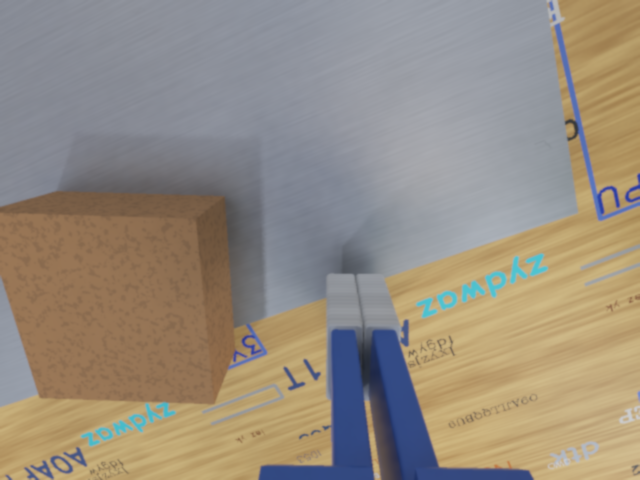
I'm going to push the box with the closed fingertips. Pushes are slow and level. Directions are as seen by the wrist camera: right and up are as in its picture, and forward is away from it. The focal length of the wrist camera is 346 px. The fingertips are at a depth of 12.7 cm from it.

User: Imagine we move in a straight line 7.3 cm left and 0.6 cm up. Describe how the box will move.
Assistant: It slides along with almost no turn.
